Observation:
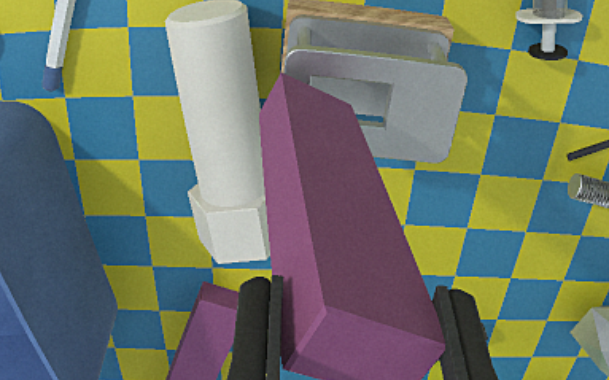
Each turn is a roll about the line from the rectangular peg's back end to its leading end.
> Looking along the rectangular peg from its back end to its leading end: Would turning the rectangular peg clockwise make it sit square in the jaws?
no
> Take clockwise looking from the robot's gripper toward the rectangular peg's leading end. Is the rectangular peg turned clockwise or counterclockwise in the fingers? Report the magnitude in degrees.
23° clockwise
